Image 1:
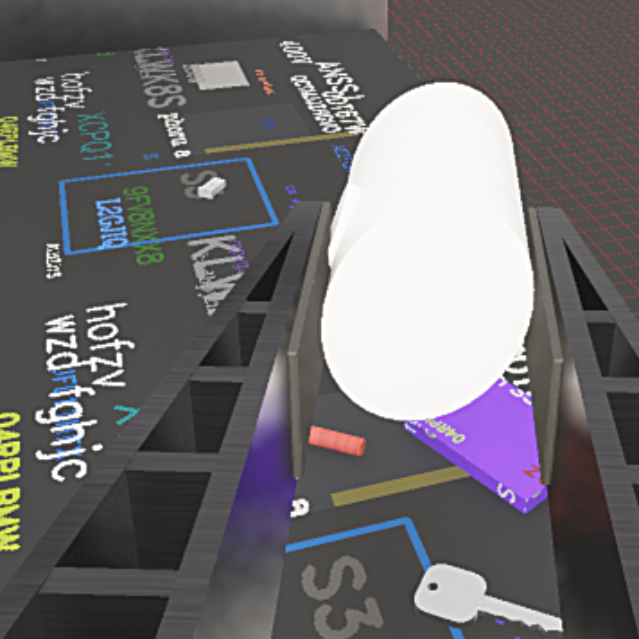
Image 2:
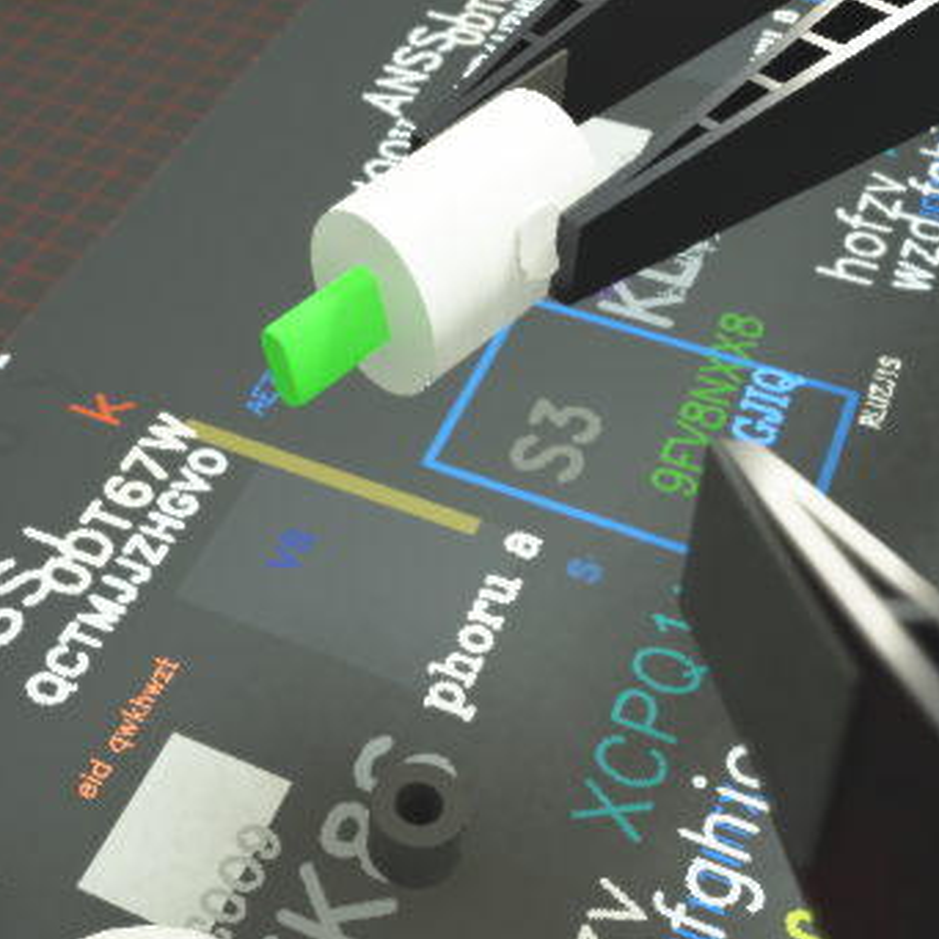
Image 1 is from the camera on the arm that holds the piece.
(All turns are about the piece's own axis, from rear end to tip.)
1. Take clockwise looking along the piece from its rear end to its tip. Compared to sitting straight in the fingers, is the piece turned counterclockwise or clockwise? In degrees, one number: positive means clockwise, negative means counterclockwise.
19.0
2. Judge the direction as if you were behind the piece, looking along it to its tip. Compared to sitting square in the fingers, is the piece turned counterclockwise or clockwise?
clockwise
